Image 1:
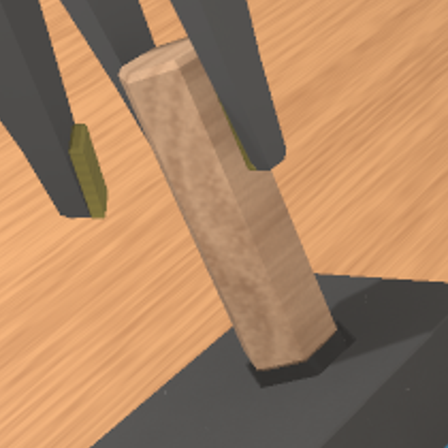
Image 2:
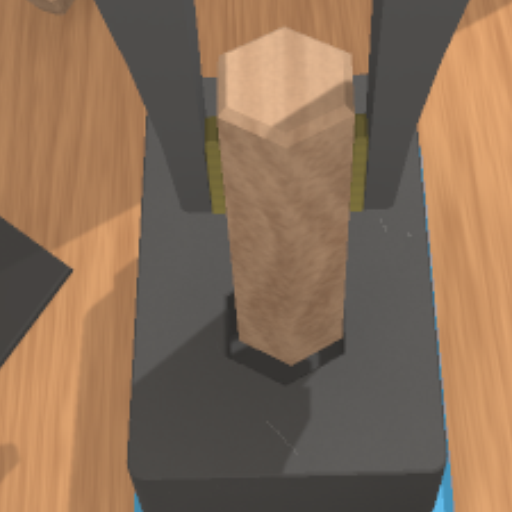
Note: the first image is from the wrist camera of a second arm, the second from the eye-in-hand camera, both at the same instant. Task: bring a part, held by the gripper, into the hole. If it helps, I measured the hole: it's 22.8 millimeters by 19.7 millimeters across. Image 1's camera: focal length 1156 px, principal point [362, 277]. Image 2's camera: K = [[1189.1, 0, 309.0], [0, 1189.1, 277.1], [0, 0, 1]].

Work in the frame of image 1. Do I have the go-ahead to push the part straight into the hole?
Yes. It's lined up and straight, so push it straight in.
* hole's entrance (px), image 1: [299, 352]
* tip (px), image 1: [292, 345]
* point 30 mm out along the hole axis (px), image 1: [241, 218]
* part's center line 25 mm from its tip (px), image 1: [243, 234]
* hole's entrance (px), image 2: [284, 323]
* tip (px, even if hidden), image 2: [290, 316]
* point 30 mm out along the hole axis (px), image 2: [281, 226]
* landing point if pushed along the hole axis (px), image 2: [290, 321]
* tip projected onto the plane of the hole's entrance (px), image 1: [295, 352]
